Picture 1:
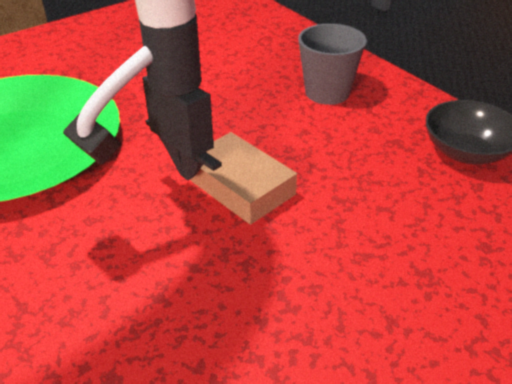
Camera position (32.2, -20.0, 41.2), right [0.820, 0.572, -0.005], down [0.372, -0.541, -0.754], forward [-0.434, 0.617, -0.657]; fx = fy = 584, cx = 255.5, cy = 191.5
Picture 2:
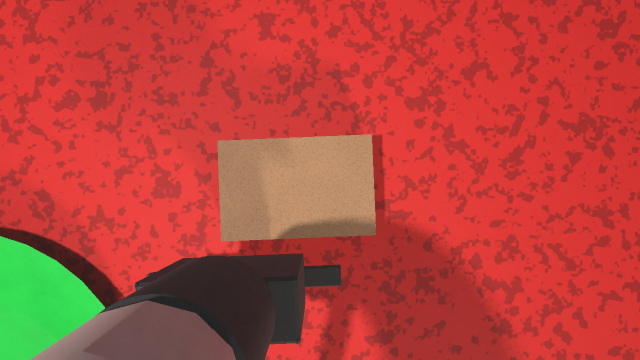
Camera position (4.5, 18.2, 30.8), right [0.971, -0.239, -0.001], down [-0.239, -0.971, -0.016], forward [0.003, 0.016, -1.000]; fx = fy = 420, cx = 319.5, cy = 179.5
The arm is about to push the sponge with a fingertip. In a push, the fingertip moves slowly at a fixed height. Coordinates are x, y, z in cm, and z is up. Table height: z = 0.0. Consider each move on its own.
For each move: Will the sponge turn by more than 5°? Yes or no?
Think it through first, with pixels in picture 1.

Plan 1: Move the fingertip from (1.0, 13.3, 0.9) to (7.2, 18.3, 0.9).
Center of mass: (240, 175)
Path: (195, 199) to (271, 195)
Looking along the push, its line passes 2.8 cm right of the center of mass.
Pushing on the right turns it counterclockwise.
Answer: Yes

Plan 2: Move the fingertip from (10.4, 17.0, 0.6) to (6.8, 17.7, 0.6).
Center of mass: (240, 175)
Path: (290, 216) to (265, 199)
Looking along the push, its line passes 0.1 cm left of the center of mass.
That leaves almost no lever to turn it.
Answer: No
